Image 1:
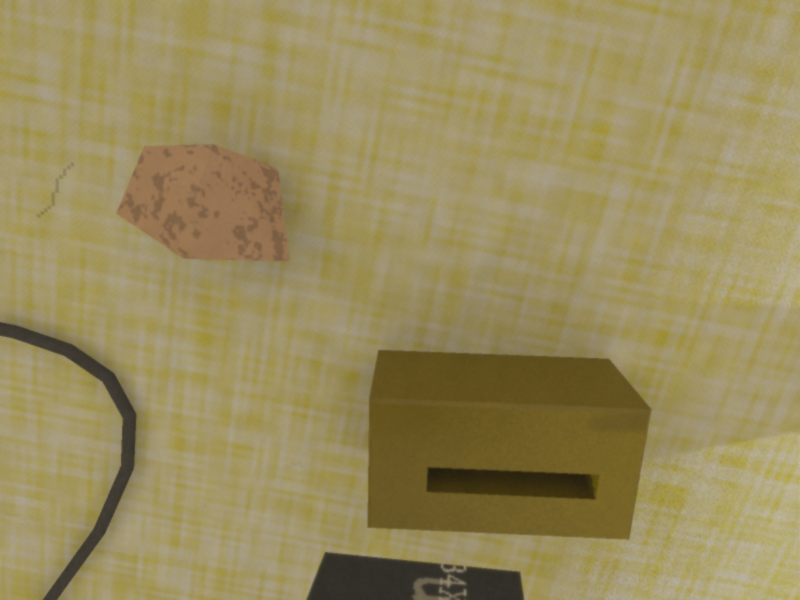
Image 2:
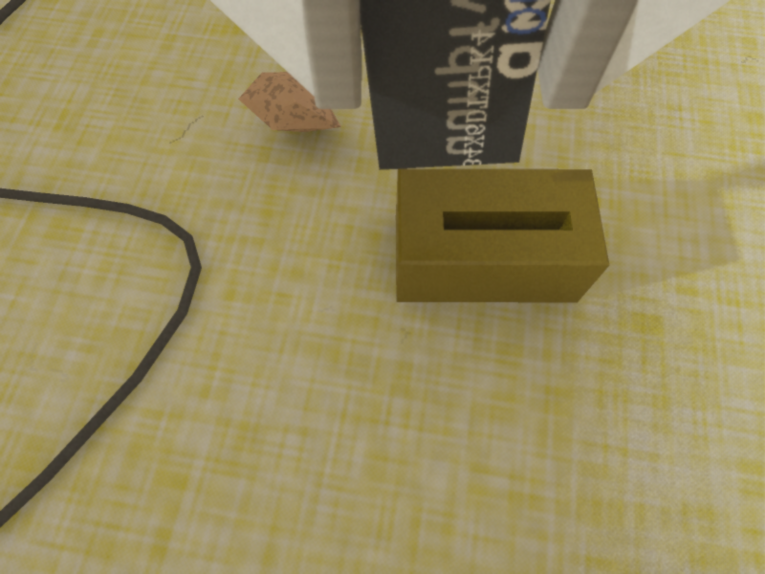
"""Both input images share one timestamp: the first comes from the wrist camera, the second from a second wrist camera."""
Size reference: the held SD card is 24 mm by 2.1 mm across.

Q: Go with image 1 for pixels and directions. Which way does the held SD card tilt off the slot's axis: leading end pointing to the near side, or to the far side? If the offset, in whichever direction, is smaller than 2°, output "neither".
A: far side

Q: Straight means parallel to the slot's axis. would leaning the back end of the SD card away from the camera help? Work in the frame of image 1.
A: yes

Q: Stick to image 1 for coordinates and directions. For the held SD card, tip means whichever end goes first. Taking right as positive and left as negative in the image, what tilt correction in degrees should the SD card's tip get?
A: -4°

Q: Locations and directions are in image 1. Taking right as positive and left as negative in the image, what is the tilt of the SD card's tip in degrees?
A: 4°

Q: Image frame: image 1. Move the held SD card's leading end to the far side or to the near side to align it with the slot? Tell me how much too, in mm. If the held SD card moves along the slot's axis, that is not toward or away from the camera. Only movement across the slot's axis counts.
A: far side, 3 mm

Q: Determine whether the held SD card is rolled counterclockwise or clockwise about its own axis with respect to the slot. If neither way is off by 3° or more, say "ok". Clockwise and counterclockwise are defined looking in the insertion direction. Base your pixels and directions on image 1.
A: ok

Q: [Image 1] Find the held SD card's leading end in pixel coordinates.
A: [420, 568]

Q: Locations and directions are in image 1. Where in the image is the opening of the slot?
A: [512, 483]

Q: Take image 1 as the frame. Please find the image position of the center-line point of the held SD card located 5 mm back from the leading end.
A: [417, 596]

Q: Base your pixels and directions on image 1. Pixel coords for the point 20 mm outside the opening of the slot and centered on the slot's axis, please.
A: [537, 581]

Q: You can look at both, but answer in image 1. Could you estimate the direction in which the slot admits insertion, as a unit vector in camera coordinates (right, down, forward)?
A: [0.03, -0.28, 0.96]

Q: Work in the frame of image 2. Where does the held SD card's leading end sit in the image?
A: [448, 162]

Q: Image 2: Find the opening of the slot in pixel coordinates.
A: [507, 220]

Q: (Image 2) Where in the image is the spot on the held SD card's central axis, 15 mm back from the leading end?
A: [450, 92]

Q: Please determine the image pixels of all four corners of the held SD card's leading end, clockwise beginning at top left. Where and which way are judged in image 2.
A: [379, 161], [517, 154], [519, 163], [379, 170]

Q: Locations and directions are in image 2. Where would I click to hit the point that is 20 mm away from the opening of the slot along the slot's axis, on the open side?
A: [531, 160]

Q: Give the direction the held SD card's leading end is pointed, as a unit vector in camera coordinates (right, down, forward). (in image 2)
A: [0.08, 0.50, 0.86]

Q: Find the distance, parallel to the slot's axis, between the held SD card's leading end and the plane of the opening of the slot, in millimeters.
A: 19 mm

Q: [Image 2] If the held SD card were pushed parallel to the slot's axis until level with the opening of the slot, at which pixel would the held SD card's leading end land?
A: [438, 219]

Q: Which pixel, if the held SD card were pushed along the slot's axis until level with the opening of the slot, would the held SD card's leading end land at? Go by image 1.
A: [420, 478]
